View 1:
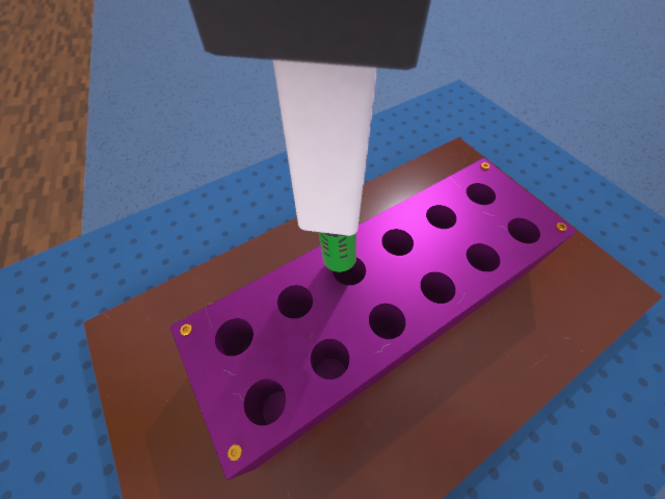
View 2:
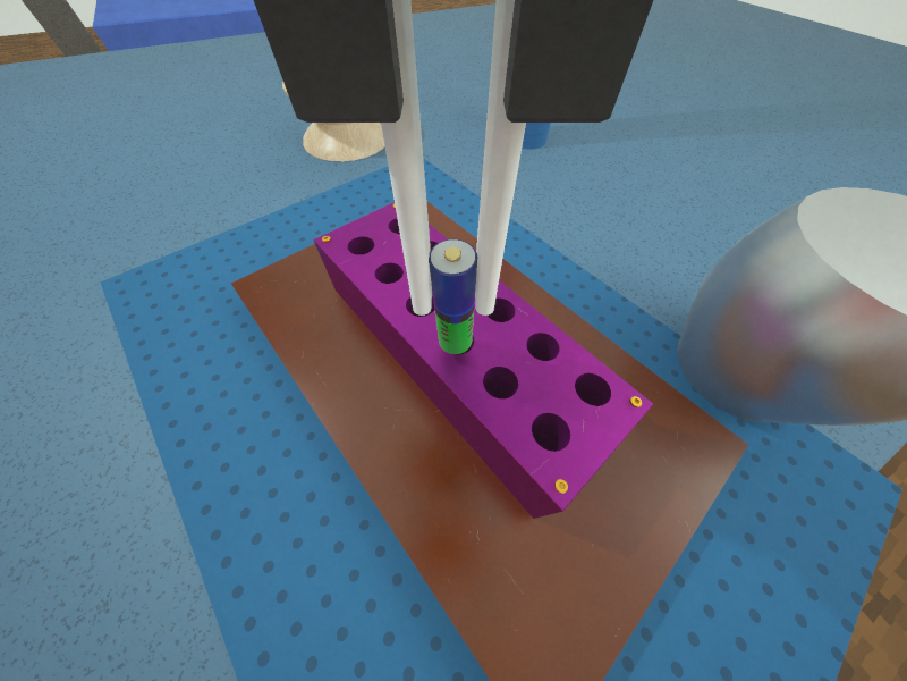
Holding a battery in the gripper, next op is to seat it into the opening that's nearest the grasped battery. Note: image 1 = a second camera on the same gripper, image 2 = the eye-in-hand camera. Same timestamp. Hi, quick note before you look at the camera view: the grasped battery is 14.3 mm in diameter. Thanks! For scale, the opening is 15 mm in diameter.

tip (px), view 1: (339, 257)
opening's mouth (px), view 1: (349, 270)
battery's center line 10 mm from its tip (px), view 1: (338, 244)
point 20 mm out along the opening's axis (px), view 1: (351, 246)
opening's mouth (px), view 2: (457, 340)
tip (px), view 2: (455, 339)
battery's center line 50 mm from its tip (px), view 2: (452, 256)
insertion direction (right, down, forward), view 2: [-0.02, 0.54, 0.84]
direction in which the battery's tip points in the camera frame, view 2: [0.02, 0.48, 0.88]
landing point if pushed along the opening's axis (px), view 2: (454, 348)
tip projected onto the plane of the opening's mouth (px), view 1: (339, 266)
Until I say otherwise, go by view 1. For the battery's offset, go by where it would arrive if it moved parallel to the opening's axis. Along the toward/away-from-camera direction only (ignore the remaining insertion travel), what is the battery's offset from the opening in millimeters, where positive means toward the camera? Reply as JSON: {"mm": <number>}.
{"mm": -1.7}
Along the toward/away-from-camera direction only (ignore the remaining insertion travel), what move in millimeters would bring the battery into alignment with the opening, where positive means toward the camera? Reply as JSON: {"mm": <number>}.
{"mm": 1.7}
